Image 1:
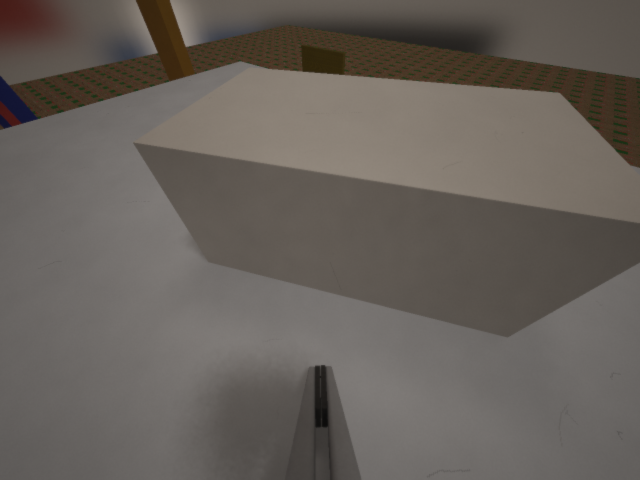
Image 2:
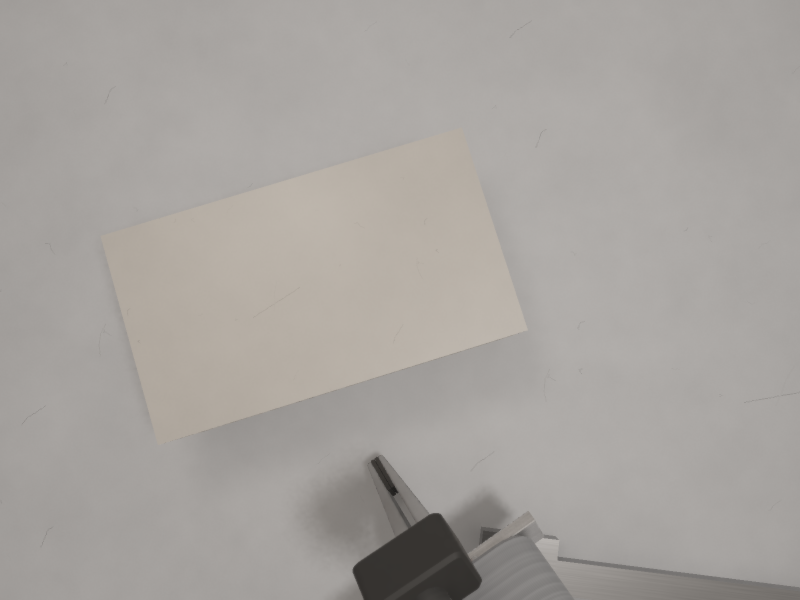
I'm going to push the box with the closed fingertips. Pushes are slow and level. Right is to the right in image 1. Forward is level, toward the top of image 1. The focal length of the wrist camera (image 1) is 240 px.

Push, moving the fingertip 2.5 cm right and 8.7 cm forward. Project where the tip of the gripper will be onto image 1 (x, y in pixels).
(357, 228)

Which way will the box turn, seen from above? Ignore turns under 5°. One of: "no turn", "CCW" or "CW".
no turn

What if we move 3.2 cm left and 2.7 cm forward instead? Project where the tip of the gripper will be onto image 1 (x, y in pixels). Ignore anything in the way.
(259, 315)

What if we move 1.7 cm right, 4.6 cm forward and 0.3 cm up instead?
(350, 279)

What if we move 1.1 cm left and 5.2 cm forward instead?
(300, 274)

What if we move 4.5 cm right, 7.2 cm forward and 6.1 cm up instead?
(422, 159)
